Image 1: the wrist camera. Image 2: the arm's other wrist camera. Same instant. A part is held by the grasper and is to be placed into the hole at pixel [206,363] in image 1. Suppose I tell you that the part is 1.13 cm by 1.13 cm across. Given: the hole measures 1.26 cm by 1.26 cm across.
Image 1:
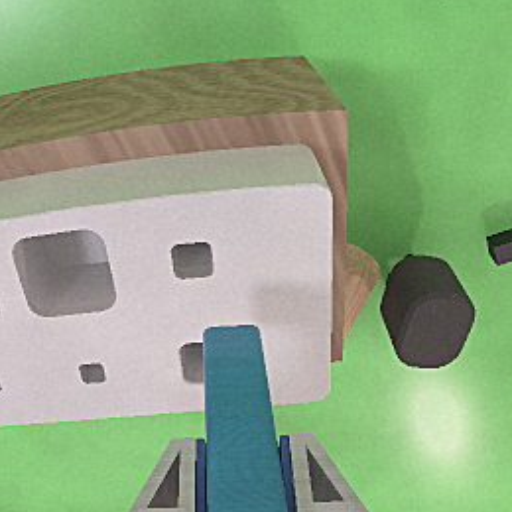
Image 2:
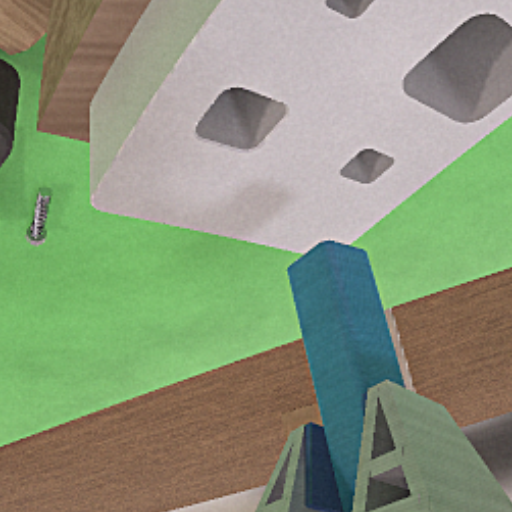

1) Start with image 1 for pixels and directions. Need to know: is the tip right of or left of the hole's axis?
right

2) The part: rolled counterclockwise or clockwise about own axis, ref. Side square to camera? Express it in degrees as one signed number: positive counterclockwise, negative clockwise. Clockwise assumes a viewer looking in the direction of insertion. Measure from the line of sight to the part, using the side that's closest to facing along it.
-3

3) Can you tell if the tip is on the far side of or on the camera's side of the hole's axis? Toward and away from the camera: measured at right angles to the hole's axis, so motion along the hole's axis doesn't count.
camera's side

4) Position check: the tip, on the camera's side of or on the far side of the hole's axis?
camera's side

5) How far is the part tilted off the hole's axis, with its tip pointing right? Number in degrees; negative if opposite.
-1

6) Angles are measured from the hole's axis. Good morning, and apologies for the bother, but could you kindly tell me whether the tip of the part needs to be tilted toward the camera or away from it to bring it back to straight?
Toward

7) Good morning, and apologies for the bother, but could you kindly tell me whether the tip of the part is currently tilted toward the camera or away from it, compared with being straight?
Away

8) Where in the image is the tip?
[232, 348]

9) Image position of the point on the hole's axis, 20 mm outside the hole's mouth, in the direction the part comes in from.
[206, 420]

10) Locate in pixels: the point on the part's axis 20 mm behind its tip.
[238, 415]

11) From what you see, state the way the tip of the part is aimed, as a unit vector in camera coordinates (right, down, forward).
[-0.03, -0.66, 0.75]

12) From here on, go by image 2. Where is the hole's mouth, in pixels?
[241, 121]

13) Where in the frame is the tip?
[326, 259]

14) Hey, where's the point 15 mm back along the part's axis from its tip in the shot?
[347, 338]

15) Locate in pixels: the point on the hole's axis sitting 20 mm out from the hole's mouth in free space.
[260, 216]

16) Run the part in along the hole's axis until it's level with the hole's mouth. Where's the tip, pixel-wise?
[304, 175]

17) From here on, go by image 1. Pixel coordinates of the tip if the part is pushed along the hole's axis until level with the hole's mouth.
[229, 296]

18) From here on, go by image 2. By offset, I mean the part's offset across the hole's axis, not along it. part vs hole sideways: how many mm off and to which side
8.8 mm, right
